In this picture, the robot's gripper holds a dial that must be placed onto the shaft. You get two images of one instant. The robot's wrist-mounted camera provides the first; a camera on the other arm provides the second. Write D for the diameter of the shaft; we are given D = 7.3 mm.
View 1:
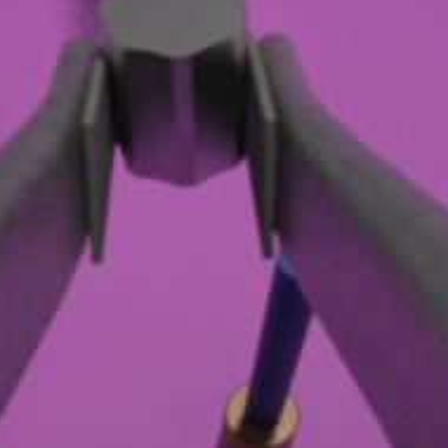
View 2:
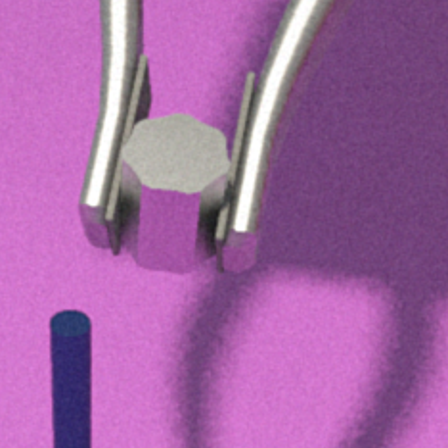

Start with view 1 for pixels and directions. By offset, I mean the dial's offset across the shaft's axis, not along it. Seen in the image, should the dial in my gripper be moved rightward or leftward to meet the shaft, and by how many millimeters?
Rightward, 17.5 mm
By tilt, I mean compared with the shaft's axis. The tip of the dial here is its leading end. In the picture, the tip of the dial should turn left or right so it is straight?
left
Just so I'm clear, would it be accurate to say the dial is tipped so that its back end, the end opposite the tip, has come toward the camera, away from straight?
No
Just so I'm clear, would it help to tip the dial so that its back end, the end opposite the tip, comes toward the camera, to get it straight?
Yes
